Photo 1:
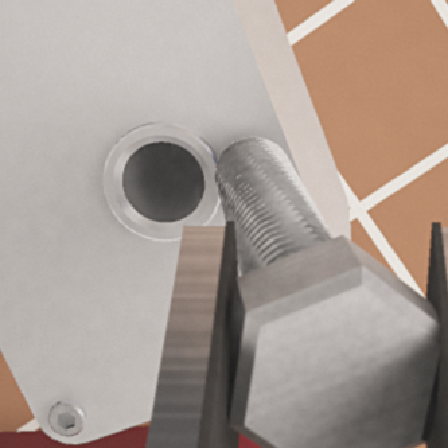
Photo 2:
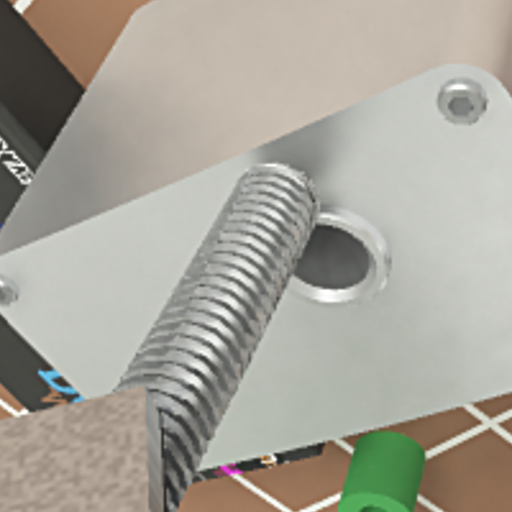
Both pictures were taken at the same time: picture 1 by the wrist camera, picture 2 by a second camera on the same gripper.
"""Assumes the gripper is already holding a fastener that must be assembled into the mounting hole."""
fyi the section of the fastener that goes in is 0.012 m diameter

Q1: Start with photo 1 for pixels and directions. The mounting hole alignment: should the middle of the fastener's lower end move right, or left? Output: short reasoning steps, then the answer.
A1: Tip at x=252, y=173, mounting hole at x=162, y=184
Gap along the axis ≈ 2.1 mm
Pushed straight in, it lands at x=253, y=170
Its miss has a component of 91.1 px right
Scale that way ≈ 6.43 px/mm
Offset = 91.1 / 6.43 = 14.2 mm
Answer: Left
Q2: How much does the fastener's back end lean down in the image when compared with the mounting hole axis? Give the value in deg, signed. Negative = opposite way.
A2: 1
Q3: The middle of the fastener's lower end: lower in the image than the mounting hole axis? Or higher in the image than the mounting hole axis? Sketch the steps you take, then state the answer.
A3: Tip at x=252, y=173, mounting hole at x=162, y=184
Gap along the axis ≈ 2.1 mm
Pushed straight in, it lands at x=253, y=170
Its miss has a component of 13.9 px up in the image
Scale that way ≈ 6.33 px/mm
Offset = 13.9 / 6.33 = 2.2 mm
Answer: Higher
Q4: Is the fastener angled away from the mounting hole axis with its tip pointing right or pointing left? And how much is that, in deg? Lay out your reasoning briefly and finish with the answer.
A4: Tip at x=252, y=173
50 mm back along its center line: x=296, y=275
If it were straight, that would be at x=221, y=270
The difference has a component of 73.8 px right
At about 8.87 px/mm, that's 73.8 / 8.87 = 8.3 mm
Its back end leans asin(8.3 / 50) = 10° that way, so its tip points left
Answer: Left, 10°
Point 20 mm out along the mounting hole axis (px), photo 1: x=142, y=216
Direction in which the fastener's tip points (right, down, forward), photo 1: [-0.17, -0.36, 0.92]
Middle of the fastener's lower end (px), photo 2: x=278, y=198
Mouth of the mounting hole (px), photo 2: x=323, y=263
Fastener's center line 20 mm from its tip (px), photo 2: x=234, y=283
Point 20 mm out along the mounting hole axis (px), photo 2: x=289, y=368
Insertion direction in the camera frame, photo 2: [0.34, -0.54, 0.77]
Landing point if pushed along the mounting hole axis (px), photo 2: x=282, y=188
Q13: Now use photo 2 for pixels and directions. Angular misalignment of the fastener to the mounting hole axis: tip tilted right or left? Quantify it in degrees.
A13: Right, 4°
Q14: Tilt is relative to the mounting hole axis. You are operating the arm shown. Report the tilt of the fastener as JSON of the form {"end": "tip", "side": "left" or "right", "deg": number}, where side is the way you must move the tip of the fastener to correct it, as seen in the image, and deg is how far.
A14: {"end": "tip", "side": "left", "deg": 4}
